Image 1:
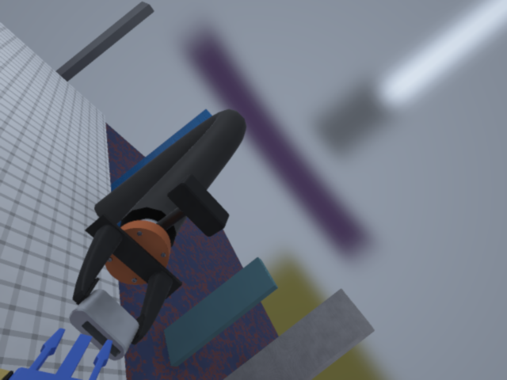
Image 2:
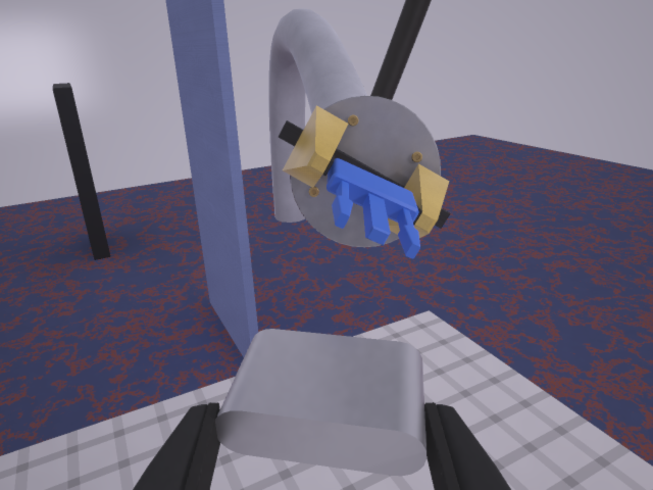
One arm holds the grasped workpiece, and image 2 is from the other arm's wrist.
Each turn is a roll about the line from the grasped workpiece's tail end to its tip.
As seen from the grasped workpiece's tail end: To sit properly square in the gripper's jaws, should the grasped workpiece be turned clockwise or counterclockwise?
counterclockwise
